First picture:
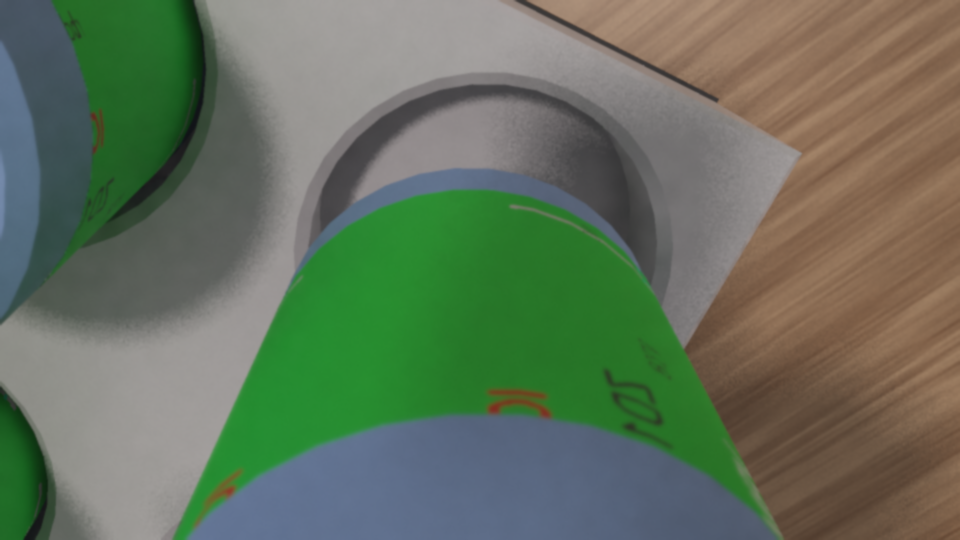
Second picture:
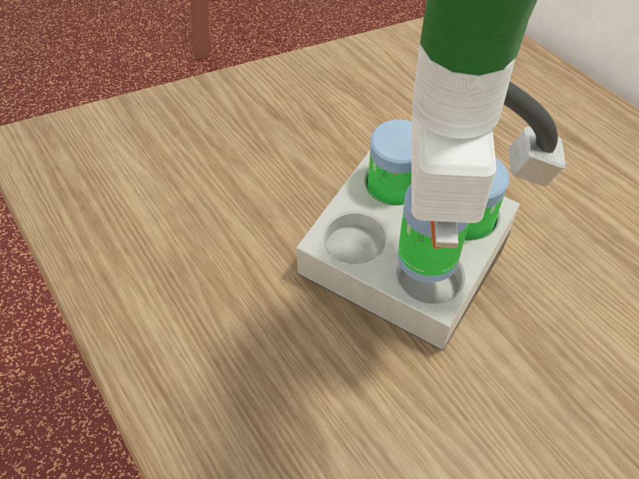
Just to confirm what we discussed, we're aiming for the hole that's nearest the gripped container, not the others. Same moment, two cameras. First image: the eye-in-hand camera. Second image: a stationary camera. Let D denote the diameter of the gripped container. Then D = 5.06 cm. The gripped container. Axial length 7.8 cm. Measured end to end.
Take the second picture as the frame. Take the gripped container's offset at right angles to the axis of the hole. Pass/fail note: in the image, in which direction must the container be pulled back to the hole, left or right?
Right
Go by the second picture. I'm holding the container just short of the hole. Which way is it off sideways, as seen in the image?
Left.
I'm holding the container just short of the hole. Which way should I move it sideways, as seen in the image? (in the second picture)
Right.
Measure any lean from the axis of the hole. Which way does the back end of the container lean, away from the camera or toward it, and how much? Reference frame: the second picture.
Away from the camera, 3 degrees.
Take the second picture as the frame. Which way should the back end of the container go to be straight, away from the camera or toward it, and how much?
Toward the camera, 3 degrees.
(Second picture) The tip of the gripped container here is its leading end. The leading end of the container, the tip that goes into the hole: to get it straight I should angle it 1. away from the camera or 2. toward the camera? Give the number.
1
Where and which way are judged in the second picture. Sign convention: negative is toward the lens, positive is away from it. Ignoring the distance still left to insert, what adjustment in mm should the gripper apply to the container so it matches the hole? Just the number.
-2.9
